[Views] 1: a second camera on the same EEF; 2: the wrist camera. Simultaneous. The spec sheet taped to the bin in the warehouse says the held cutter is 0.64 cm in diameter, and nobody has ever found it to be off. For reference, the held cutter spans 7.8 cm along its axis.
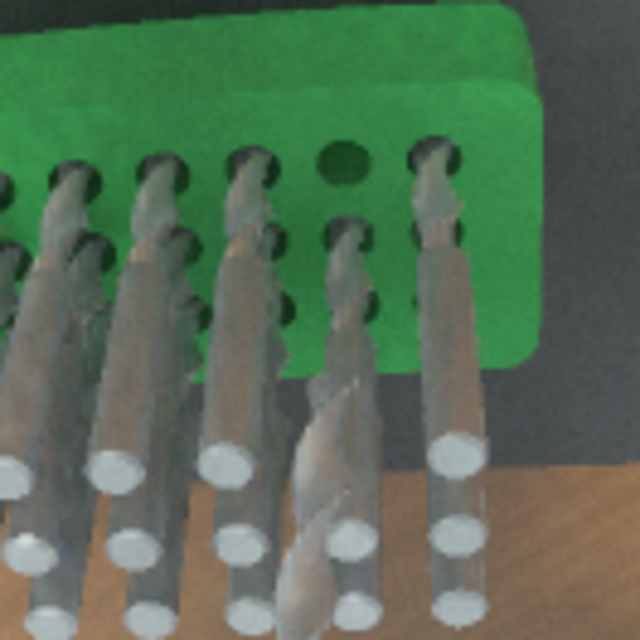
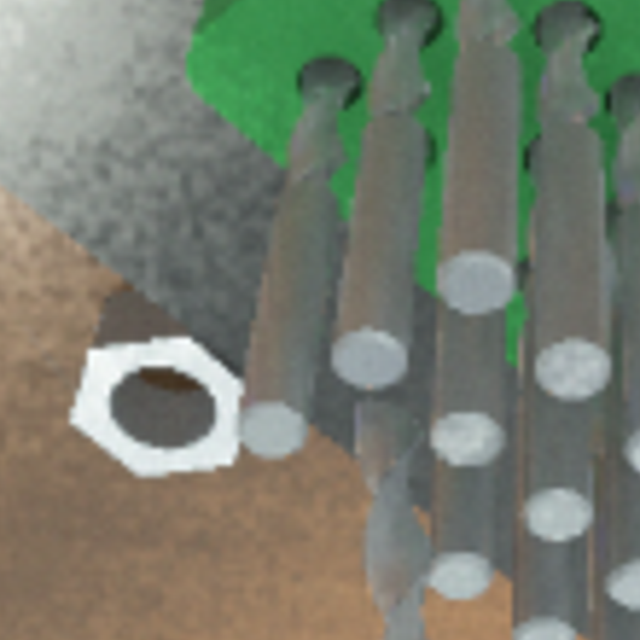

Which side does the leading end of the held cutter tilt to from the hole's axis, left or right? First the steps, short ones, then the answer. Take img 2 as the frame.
Leading end at (385, 414)
20 mm back along its center line: (400, 565)
If it were straight, that would be at (371, 566)
The difference has a component of 29.4 px right
At about 11.46 px/mm, that's 29.4 / 11.46 = 2.6 mm
Its tail end leans asin(2.6 / 20) = 7° that way, so its leading end points left
So: Left
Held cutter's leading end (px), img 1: (333, 381)
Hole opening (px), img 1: (343, 163)
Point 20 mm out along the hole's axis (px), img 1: (343, 250)
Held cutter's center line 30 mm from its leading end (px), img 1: (306, 600)
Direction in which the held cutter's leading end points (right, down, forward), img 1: [0.09, -0.83, 0.55]
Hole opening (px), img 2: (405, 150)
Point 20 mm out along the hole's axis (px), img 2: (394, 254)
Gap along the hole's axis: 44.9 mm
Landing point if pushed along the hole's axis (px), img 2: (412, 155)
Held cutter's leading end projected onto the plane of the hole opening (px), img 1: (336, 164)
